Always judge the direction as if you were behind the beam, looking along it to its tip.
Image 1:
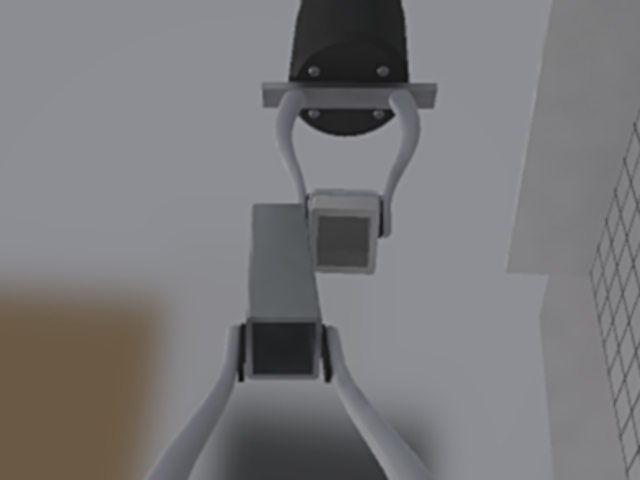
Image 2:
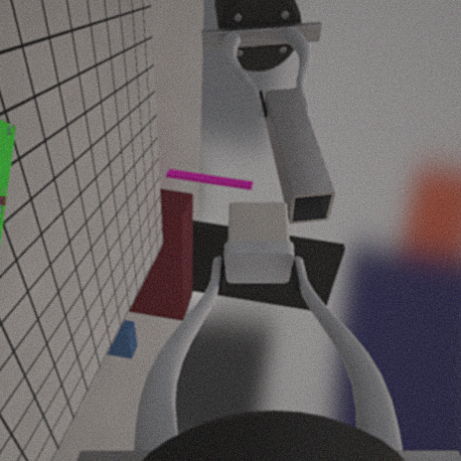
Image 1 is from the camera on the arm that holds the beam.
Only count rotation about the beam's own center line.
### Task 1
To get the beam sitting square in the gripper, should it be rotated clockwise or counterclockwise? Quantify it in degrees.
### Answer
0.0 degrees
